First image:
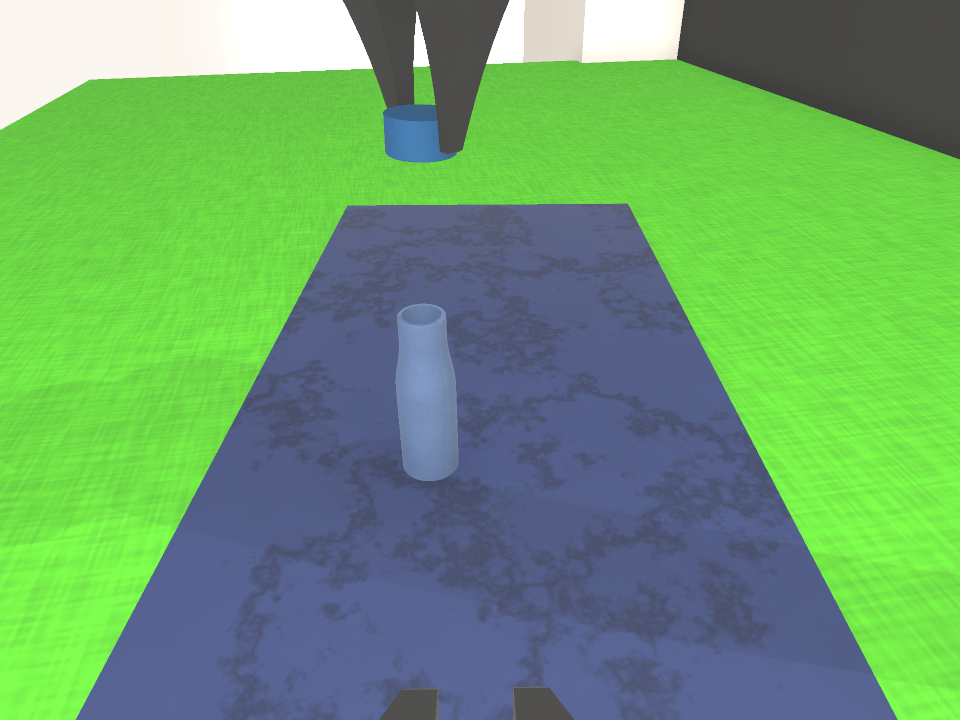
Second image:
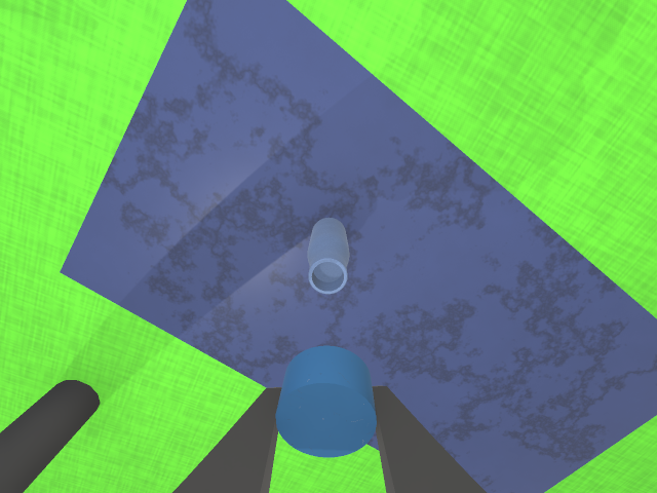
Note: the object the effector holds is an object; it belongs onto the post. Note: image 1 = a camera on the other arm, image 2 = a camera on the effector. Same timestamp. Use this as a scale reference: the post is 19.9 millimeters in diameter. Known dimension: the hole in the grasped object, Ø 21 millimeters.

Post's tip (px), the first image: (421, 314)
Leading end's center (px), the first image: (421, 152)
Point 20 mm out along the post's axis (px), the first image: (418, 269)
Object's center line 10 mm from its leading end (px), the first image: (420, 123)
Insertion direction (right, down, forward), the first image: [0.01, 0.85, 0.53]
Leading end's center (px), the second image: (327, 380)
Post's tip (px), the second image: (327, 276)
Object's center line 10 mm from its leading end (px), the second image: (326, 409)
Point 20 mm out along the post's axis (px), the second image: (327, 296)
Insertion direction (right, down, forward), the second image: [0.01, -0.32, 0.95]
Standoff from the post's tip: 63.9 mm
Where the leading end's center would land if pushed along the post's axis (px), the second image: (328, 285)
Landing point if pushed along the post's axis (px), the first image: (430, 310)
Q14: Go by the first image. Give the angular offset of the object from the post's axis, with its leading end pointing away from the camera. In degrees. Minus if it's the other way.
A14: 1
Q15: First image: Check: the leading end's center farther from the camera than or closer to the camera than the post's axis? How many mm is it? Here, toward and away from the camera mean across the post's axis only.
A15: Farther, 2.7 mm
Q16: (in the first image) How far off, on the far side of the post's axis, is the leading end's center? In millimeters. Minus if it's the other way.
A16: 2.7
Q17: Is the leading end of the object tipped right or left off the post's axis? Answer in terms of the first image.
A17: Left
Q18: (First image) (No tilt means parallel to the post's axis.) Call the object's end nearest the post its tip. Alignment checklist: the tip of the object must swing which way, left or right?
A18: right
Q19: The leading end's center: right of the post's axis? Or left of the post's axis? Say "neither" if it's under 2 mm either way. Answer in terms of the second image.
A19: neither
